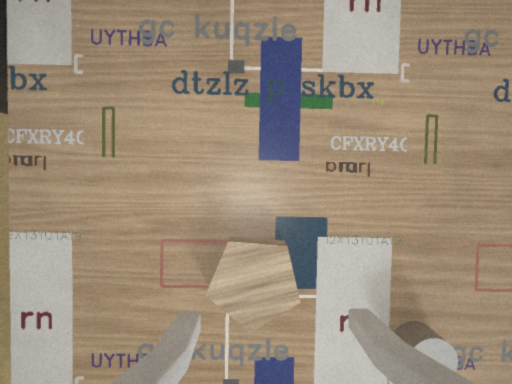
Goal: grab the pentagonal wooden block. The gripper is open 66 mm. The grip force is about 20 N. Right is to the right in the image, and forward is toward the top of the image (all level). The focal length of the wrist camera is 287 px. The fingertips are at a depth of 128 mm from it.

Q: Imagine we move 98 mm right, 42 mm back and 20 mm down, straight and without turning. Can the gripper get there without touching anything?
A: Yes

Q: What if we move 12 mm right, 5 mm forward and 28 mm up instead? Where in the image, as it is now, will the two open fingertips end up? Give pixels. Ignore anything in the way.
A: (221, 346) and (409, 342)
